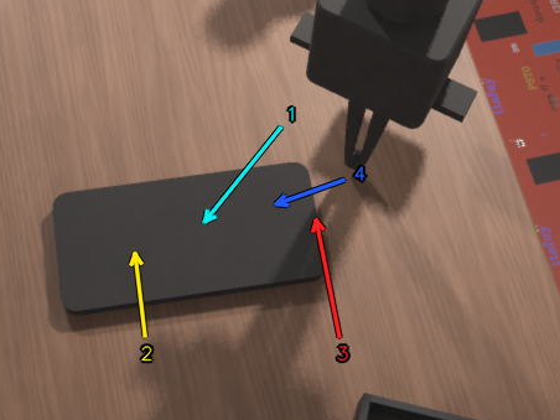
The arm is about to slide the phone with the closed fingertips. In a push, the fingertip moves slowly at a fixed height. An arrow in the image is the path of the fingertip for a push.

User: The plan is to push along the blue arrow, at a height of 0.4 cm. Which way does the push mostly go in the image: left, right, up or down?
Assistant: left

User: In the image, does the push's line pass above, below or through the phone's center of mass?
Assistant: Through it

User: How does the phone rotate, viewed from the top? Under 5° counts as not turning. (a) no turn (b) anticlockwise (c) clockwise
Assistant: a
